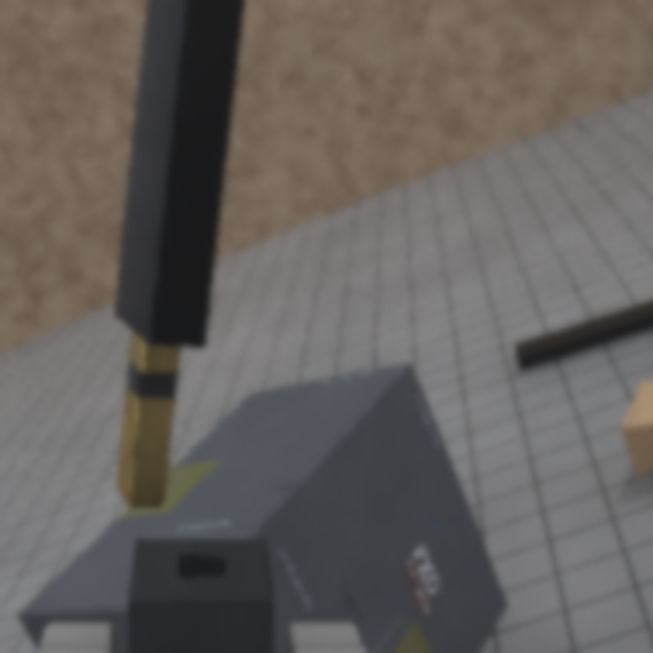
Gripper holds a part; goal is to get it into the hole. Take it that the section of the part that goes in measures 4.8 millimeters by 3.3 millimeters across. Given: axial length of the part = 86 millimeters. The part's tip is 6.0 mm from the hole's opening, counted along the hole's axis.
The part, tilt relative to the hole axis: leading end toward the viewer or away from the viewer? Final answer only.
Toward
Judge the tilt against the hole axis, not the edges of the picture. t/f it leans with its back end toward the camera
false
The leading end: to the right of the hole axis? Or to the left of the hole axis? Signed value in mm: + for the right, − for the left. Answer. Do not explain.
-4.9
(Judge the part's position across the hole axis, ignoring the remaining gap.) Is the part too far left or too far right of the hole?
left
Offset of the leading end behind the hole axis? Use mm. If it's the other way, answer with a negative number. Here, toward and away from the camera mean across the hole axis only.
-0.9
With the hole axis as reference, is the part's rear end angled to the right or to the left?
Right
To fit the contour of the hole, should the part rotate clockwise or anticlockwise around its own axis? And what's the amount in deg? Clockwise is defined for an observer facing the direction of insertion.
Can't tell exactly from this view: probably between 22.0° clockwise and 5.0° anticlockwise. I'd look again from closer, or from another side.
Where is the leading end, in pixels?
(140, 500)
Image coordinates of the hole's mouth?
(201, 564)
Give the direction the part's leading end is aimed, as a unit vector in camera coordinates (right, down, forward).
[-0.11, 0.95, 0.30]
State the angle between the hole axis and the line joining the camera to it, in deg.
67.6°
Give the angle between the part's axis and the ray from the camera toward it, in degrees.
72.5°
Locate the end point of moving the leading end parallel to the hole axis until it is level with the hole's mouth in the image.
(141, 569)
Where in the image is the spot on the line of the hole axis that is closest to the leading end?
(201, 496)
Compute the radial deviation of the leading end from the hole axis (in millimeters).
5.0 mm
